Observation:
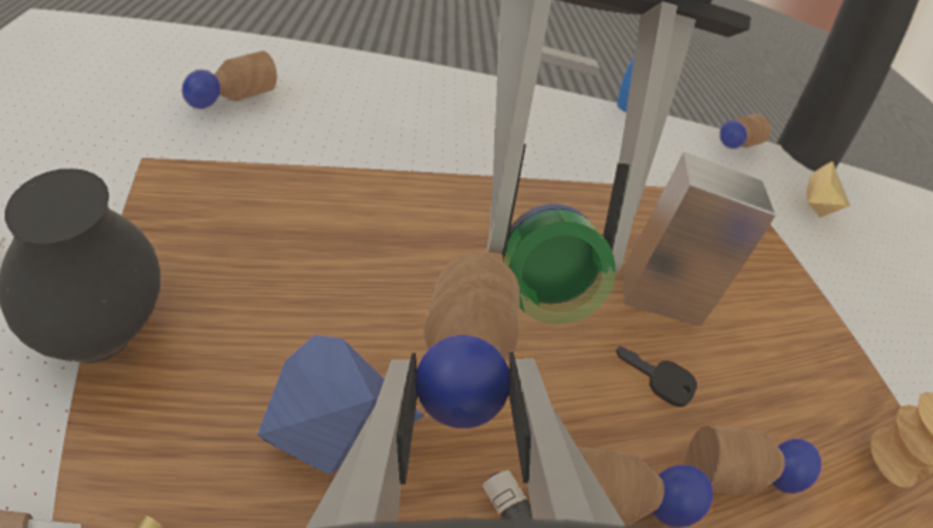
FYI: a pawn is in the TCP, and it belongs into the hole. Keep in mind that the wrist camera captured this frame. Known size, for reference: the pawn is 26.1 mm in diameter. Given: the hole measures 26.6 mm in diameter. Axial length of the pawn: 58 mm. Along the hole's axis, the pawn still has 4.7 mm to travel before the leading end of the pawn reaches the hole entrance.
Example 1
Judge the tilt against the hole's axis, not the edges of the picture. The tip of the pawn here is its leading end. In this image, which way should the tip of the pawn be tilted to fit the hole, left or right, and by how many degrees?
Left, 8 degrees
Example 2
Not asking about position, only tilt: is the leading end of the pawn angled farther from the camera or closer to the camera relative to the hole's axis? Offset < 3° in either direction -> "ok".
closer
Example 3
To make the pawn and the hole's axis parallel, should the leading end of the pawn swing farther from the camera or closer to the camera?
farther
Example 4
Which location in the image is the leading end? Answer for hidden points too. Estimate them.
(477, 290)
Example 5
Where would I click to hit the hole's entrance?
(562, 274)
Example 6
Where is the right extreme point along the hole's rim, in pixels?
(601, 263)
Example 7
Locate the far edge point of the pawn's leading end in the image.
(488, 323)
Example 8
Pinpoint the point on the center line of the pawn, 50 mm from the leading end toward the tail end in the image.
(461, 391)
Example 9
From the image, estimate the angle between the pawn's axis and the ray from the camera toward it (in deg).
30°
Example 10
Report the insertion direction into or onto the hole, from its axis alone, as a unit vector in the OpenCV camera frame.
[-0.03, -0.23, 0.97]
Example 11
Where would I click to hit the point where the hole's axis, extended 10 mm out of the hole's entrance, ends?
(567, 285)
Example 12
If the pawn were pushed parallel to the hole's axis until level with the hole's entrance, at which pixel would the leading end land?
(477, 285)
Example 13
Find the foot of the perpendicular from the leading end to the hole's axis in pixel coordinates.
(564, 279)
